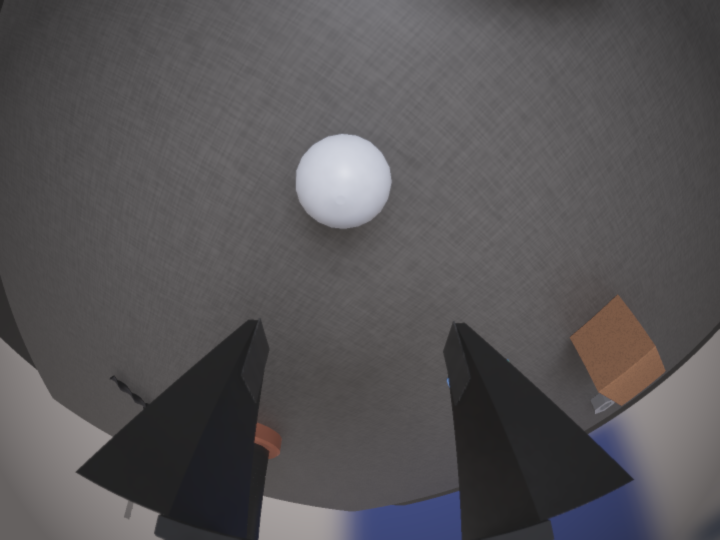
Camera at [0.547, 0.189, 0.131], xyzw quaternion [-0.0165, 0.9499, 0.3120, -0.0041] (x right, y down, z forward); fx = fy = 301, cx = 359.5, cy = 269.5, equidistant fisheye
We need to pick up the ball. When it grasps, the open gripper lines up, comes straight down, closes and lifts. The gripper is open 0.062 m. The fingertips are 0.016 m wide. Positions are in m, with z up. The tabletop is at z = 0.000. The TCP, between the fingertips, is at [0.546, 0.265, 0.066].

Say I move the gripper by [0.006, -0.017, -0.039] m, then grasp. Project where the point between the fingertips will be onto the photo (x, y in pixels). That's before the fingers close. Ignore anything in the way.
[344, 232]

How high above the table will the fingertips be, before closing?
0.026 m

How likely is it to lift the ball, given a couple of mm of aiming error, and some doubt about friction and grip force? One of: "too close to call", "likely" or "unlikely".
unlikely

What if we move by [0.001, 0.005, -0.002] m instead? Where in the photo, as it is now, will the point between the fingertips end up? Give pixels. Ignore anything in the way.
[352, 342]

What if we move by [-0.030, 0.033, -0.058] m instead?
[410, 297]

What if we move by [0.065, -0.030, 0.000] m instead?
[151, 258]
